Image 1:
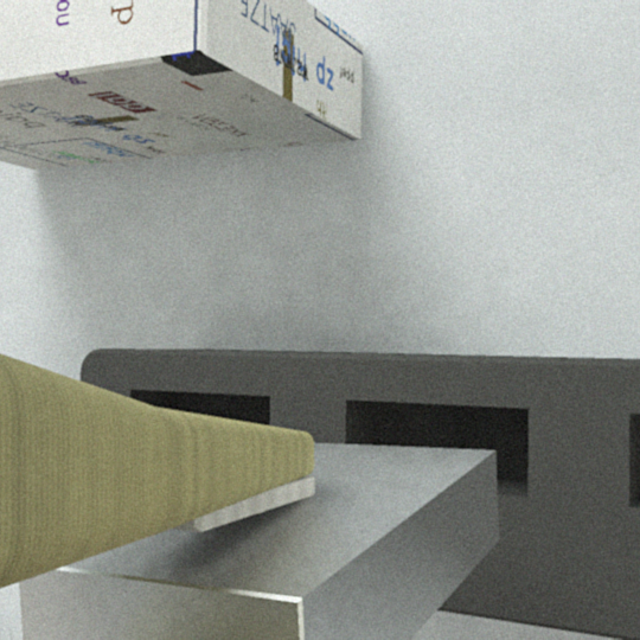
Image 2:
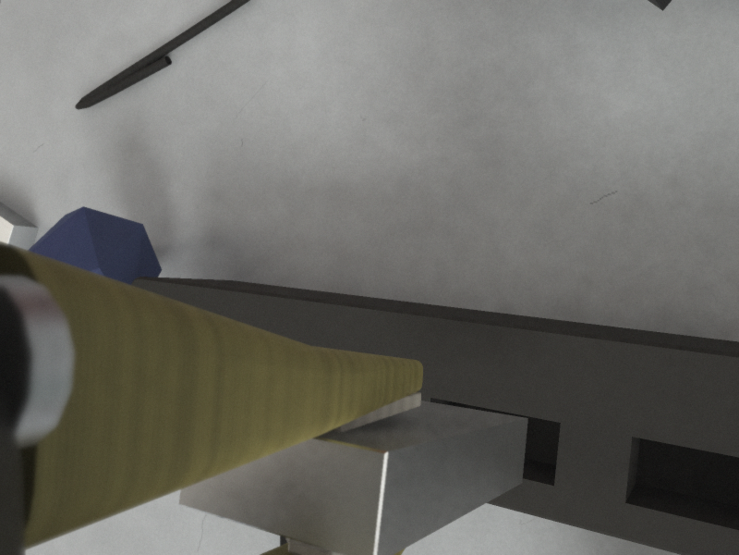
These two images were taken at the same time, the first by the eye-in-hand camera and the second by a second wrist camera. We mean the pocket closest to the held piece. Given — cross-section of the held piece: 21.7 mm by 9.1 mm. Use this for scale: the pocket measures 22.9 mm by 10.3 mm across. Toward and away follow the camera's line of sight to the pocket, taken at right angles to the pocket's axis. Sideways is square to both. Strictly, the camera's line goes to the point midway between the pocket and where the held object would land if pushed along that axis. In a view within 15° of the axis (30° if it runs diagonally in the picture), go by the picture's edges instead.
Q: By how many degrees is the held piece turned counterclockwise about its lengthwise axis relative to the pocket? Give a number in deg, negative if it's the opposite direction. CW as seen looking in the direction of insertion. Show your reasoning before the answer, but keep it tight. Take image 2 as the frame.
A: Across its leading end, its midline runs from [450, 467] to [457, 406]
Matched to the pocket, that would run from [450, 467] to [458, 406]
So it's rolled about 2° counterclockwise
So: 2
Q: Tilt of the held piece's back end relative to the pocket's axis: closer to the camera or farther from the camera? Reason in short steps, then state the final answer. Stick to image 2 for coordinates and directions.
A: If it were straight, the held piece would be seen about 24° from end-on
It's seen about 21° from end-on
Its back end leans 24 - 21 = 3° closer to the camera, so its leading end points farther from the camera
So: Closer
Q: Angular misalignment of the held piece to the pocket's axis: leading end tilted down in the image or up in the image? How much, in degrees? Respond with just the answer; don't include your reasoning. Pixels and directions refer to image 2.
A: Down, 4°
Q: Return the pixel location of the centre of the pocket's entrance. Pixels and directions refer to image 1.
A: [432, 446]
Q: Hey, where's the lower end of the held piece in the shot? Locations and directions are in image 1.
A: [395, 488]
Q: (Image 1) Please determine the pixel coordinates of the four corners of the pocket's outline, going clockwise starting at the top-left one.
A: [345, 399], [528, 408], [527, 497], [344, 480]
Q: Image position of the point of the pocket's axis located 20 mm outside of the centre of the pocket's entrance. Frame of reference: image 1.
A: [373, 463]
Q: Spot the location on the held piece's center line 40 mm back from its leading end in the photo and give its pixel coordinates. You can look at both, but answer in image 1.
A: [199, 617]
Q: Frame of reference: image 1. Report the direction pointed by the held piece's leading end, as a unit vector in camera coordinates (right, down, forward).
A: [0.48, -0.06, 0.88]
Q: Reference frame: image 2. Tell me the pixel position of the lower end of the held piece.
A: [454, 436]
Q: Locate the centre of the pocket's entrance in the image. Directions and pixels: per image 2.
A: [489, 439]
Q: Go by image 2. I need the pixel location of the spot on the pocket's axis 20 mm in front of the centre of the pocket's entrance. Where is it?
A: [445, 465]
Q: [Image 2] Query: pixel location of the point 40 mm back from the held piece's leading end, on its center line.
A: [309, 471]
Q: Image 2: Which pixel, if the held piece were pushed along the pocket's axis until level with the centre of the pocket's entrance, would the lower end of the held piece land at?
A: [486, 420]
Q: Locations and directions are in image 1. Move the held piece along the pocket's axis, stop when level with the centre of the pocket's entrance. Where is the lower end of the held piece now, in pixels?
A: [438, 471]
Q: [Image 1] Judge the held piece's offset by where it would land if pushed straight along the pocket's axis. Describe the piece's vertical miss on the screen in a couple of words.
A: Too far down
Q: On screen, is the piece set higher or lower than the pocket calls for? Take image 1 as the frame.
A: lower
